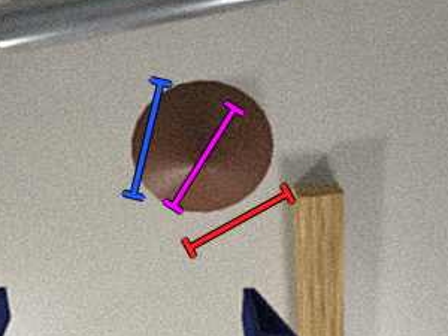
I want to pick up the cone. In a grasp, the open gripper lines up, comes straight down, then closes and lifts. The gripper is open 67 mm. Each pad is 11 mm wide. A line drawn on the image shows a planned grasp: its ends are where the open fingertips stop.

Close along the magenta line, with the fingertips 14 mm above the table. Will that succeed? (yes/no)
no
